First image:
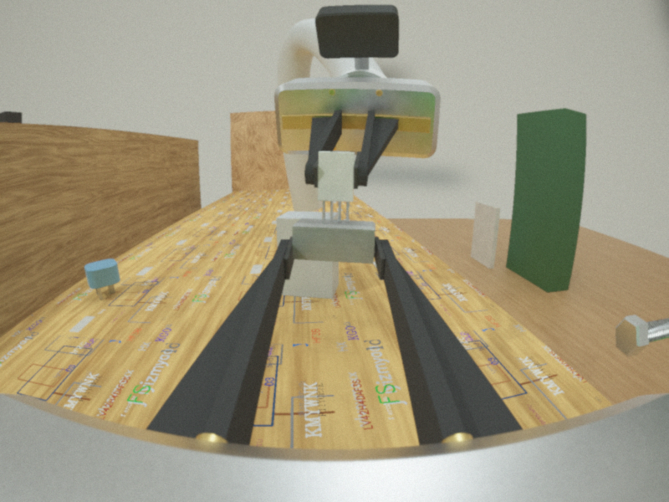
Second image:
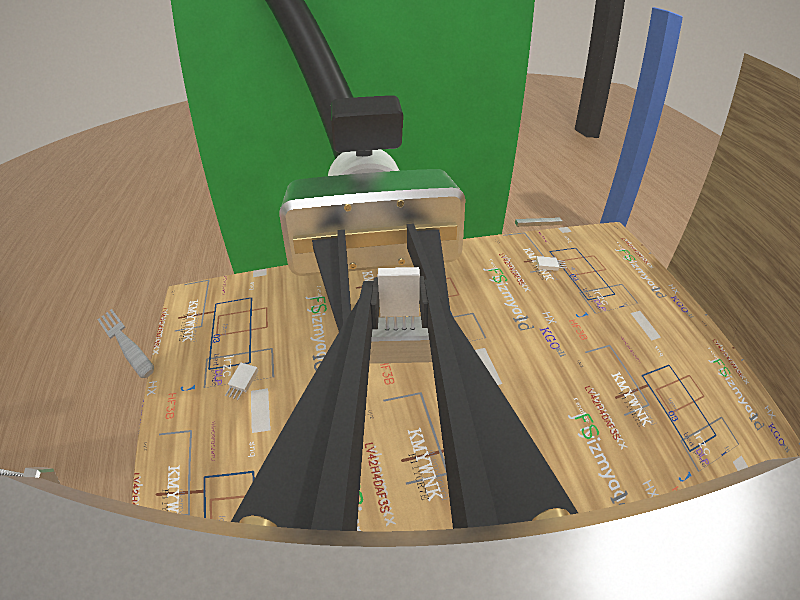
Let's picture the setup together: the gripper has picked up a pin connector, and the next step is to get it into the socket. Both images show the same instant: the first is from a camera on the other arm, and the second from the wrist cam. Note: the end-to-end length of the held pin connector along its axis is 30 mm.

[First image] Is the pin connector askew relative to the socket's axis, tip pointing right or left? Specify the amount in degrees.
0°
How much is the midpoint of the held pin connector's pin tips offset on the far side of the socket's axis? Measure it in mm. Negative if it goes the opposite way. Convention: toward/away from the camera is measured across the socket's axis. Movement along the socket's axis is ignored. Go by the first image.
0.0
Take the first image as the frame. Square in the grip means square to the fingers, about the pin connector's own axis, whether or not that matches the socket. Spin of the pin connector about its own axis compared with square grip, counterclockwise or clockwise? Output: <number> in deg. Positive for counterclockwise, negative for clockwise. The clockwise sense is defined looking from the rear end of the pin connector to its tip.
0
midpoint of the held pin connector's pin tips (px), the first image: (335, 221)
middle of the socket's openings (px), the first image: (335, 221)
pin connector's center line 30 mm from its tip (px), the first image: (336, 152)
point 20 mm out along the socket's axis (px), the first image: (336, 176)
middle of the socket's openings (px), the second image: (400, 328)
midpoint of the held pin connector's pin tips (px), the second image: (399, 328)
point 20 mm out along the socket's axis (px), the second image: (399, 292)
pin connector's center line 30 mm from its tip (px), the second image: (398, 271)
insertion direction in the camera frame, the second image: [0.02, 0.73, 0.69]
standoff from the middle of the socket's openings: 0.1 mm
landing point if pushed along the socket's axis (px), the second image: (400, 328)
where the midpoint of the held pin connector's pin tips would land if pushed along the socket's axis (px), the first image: (335, 221)
